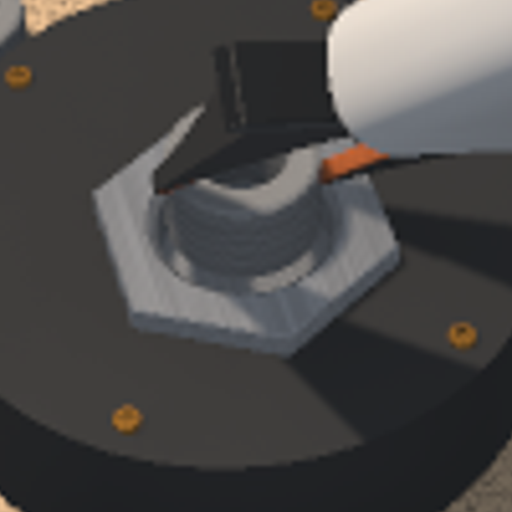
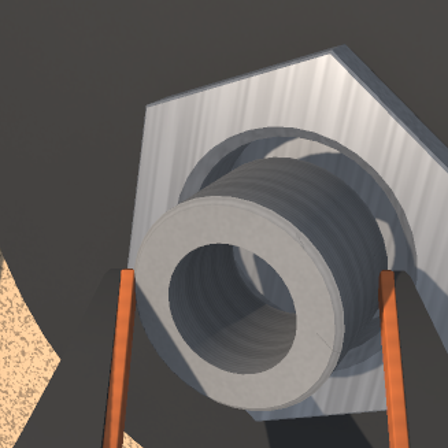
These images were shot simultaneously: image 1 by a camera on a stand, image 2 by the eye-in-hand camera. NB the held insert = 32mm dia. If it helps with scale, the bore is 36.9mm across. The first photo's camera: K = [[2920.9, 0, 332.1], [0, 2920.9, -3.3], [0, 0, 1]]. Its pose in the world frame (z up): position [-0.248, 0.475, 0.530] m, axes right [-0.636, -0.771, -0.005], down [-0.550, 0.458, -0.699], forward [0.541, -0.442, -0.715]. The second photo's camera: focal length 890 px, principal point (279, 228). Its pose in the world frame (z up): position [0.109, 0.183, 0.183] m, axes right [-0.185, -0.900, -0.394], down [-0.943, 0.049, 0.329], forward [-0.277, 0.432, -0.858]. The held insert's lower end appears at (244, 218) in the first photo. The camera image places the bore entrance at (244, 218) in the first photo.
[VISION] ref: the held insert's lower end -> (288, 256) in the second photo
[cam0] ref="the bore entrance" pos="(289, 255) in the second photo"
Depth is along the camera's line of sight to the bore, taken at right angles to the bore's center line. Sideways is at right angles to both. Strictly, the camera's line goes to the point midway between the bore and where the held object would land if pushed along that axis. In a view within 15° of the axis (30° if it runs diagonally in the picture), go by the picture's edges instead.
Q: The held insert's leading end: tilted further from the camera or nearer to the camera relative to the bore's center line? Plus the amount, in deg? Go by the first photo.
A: Further, 0.1°
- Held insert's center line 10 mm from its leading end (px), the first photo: (243, 186)
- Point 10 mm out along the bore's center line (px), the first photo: (242, 186)
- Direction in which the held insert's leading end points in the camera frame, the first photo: [0.00, 0.70, 0.72]
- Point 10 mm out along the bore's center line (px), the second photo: (262, 279)
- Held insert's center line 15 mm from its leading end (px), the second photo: (248, 294)
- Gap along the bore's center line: 0.2 mm
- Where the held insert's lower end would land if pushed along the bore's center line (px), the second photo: (289, 256)
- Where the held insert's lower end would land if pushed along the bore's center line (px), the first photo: (244, 218)
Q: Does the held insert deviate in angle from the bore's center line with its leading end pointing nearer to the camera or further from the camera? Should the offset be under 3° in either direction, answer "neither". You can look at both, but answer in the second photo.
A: neither
